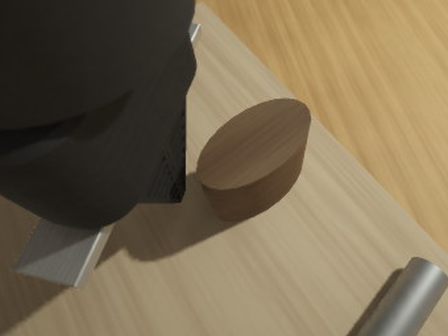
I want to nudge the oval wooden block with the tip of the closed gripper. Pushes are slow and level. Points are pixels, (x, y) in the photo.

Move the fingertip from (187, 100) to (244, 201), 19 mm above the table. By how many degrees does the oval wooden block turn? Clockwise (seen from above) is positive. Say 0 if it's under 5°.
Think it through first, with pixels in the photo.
In the photo, it goes mostly down.
The center of mass is at (257, 162).
The push's line passes left of the center of mass.
Pushing down, left of the center of mass, turns it counterclockwise.
Answer: -57
